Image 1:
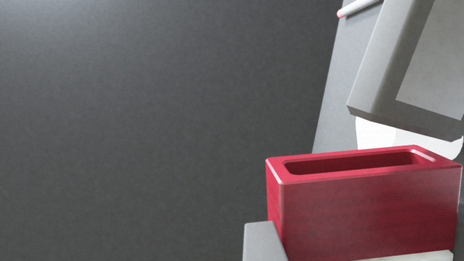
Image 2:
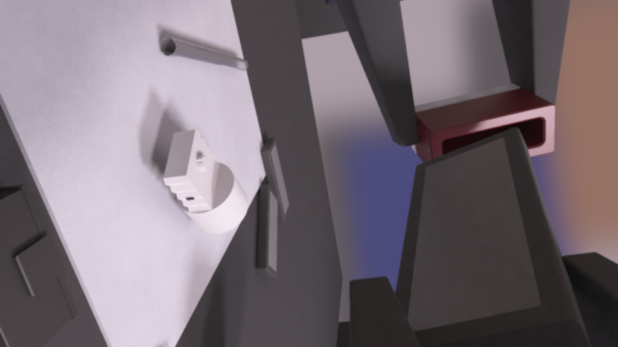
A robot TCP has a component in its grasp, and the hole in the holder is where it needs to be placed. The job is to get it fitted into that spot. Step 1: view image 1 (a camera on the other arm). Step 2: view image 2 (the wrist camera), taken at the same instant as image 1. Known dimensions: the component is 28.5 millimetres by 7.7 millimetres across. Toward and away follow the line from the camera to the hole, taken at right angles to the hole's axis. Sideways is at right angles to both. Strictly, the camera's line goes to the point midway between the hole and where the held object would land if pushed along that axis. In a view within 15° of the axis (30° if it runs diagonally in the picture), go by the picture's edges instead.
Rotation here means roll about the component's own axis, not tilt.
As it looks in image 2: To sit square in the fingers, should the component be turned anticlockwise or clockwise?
clockwise
